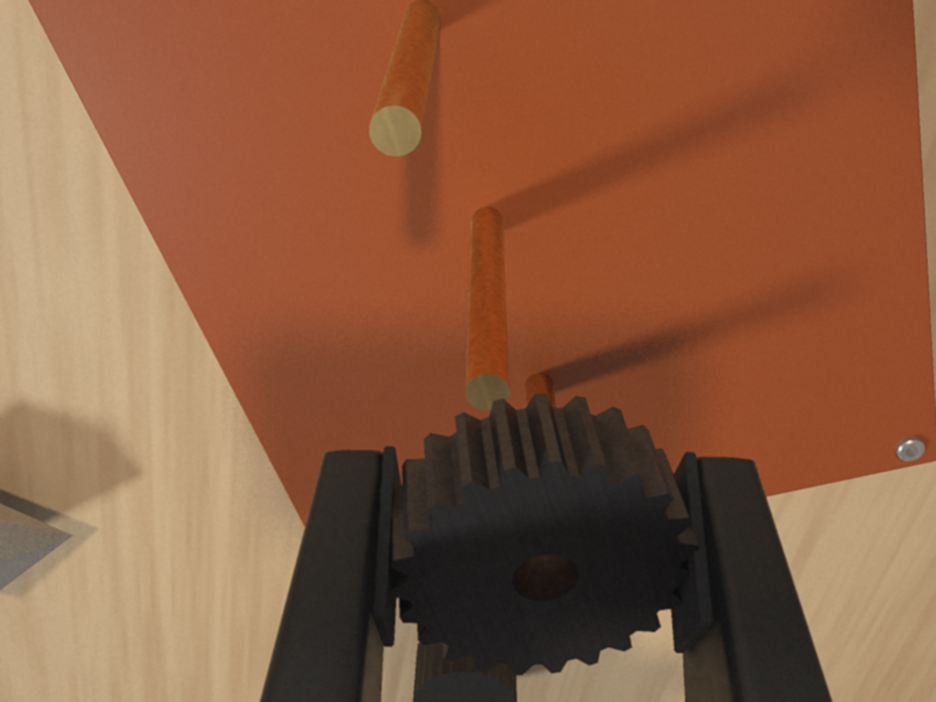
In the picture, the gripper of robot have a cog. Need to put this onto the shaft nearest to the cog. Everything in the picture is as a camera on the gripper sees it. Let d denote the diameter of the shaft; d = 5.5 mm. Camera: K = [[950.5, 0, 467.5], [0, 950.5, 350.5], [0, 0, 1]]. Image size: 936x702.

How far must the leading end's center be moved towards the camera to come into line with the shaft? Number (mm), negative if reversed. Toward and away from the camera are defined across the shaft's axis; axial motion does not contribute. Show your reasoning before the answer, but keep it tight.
Leading end at (531, 506), shaft at (487, 392)
Gap along the axis ≈ 23.8 mm
Pushed straight on, it lands at (523, 374)
Its miss has a component of 16.5 px closer to the camera
Scale that way ≈ 6.8 px/mm
Offset = 16.5 / 6.8 = 2.4 mm
Answer: -2.4

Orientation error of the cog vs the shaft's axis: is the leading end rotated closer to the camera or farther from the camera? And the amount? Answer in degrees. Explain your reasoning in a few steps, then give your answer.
If it were straight, the cog would be seen about 41° from end-on
It's seen about 45° from end-on
Its tail end leans 45 - 41 = 4° farther from the camera, so its leading end points closer to the camera
Answer: closer, 4°

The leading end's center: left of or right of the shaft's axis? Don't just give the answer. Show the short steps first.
Leading end at (531, 506), shaft at (487, 392)
Gap along the axis ≈ 23.8 mm
Pushed straight on, it lands at (523, 374)
Its miss has a component of 36.7 px right
Scale that way ≈ 8.2 px/mm
Offset = 36.7 / 8.2 = 4.5 mm
Answer: right

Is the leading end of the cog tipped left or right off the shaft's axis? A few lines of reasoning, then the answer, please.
Leading end at (531, 506)
10 mm back along its center line: (546, 583)
If it were straight, that would be at (536, 579)
The difference has a component of 10.0 px right
At about 10.99 px/mm, that's 10.0 / 10.99 = 0.9 mm
Its tail end leans asin(0.9 / 10) = 5° that way, so its leading end points left
Answer: left

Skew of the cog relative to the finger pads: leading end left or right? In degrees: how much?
left, 5°

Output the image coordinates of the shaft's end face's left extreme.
(465, 393)

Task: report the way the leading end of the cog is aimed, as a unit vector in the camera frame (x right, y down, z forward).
[-0.08, -0.57, 0.82]

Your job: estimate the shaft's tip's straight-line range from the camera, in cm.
11.7 cm
